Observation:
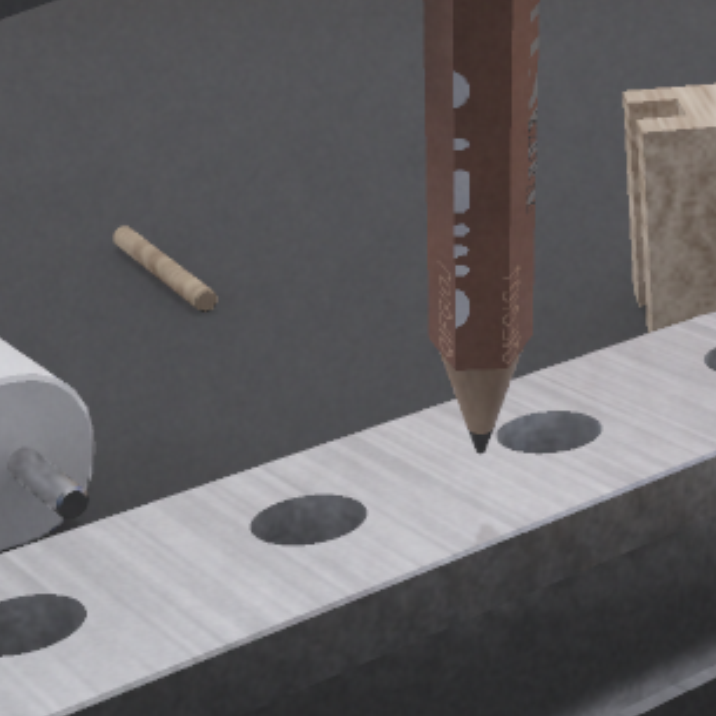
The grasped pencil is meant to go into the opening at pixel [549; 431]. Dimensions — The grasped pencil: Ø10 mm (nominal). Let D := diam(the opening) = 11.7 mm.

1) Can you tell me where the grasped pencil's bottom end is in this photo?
[480, 450]
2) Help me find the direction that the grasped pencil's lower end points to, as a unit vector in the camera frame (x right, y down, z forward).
[-0.06, 0.83, 0.55]
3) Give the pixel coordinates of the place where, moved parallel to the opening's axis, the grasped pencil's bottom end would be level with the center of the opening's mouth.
[484, 509]
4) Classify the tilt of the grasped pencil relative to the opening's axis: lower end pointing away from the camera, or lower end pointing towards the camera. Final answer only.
Away
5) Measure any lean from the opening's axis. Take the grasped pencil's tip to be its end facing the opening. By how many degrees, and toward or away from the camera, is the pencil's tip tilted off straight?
25 degrees, away from the camera.
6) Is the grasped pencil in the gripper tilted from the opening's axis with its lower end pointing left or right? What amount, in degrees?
3 deg left
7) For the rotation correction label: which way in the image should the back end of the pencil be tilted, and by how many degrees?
Left, 3°
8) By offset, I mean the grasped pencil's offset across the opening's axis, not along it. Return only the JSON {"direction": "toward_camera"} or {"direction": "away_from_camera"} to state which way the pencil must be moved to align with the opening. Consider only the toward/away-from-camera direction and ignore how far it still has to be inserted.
{"direction": "away_from_camera"}
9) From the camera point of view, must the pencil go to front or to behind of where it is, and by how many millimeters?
To behind, 18.4 mm
